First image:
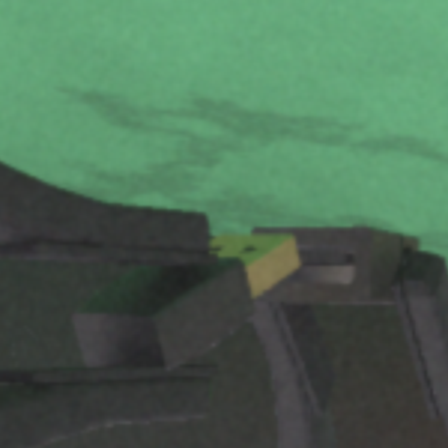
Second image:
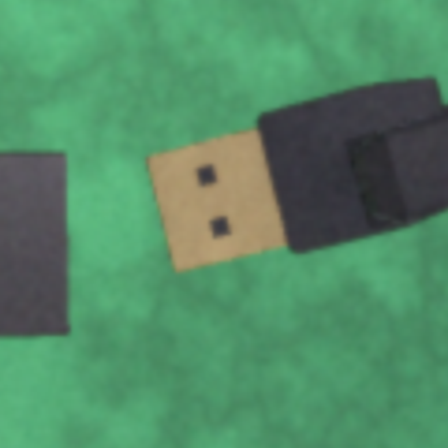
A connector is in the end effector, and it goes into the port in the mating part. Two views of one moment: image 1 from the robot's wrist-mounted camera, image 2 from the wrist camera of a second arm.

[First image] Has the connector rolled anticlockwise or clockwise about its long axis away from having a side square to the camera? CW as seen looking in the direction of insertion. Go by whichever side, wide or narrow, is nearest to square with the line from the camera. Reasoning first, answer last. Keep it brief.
Across its leading end, its midline runs from (257, 233) to (264, 265)
Square to the camera, that would run from (251, 235) to (270, 263)
So it's rolled about 27° clockwise
Answer: Clockwise
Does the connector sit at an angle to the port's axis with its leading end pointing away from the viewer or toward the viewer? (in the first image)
Toward
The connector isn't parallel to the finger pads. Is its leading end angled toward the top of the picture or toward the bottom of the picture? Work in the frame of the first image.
Up
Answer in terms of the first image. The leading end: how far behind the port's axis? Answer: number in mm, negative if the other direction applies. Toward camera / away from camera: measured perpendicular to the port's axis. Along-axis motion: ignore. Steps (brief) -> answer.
The first image: leading end at (260, 249), port at (310, 264)
The second image: leading end at (163, 214), port at (60, 244)
Let g be the gap along the axis, d the offset away from the first image's camera, and s the offset downward in the first image
s ≈ -1.1 mm
In the first image it looks 6.7 mm out along the axis: 0.36 g + 0.93 d + 0.01 s = 6.7
In the second image it looks 10.4 mm out along the axis: 0.99 g - 0.02 d + 0.14 s = 10.4
Solving: g = 10.7 mm, d = 3.1 mm
Answer: 3.1
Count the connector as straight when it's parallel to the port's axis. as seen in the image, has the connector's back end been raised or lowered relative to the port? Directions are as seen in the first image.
it's been lowered.
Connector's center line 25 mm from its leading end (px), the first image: (142, 326)
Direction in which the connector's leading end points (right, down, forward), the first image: [0.48, -0.39, 0.78]
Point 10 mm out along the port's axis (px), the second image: (160, 242)
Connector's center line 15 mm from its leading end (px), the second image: (307, 177)
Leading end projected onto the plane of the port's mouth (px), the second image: (58, 216)
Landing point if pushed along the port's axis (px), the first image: (291, 253)
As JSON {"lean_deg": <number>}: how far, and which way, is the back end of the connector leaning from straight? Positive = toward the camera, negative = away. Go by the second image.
{"lean_deg": 25}
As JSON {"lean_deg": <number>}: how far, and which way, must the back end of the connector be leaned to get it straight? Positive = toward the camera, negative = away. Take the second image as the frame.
{"lean_deg": -25}
